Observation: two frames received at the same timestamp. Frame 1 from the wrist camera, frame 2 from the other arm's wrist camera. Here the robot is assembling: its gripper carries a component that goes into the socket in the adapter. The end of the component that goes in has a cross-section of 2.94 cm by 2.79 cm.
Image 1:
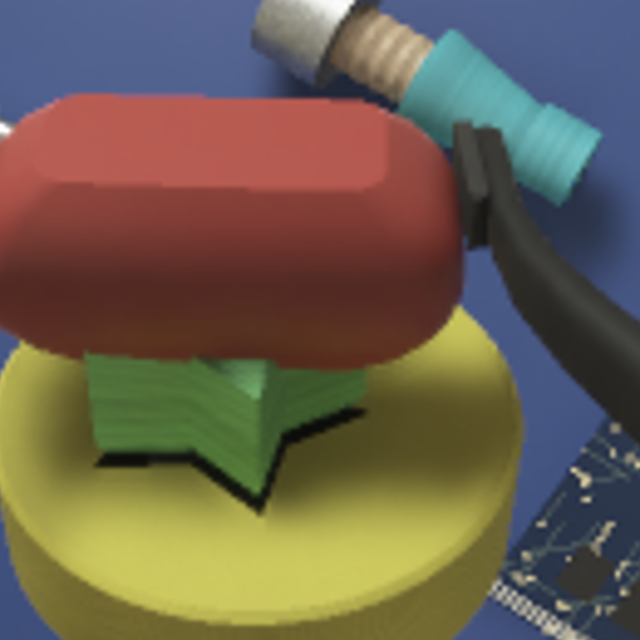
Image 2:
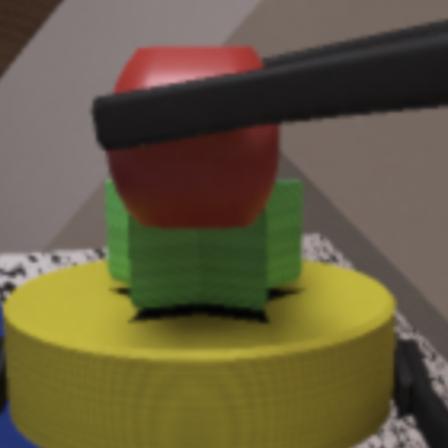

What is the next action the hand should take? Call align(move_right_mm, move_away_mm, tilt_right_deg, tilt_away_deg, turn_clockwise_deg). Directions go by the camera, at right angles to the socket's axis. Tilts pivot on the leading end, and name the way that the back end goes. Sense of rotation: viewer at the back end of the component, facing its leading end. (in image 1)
align(0.0, -0.1, 0, 0, 0)
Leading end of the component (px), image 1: (222,398)
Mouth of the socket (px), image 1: (223,409)
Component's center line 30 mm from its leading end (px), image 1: (213,180)
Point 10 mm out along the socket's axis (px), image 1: (220,344)
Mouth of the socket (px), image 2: (204,298)
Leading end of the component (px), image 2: (203,287)
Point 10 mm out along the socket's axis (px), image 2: (203,231)
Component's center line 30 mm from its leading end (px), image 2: (200,80)
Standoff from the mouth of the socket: 1.7 mm
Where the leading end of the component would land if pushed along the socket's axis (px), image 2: (203,298)
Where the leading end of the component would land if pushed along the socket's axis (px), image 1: (223,409)
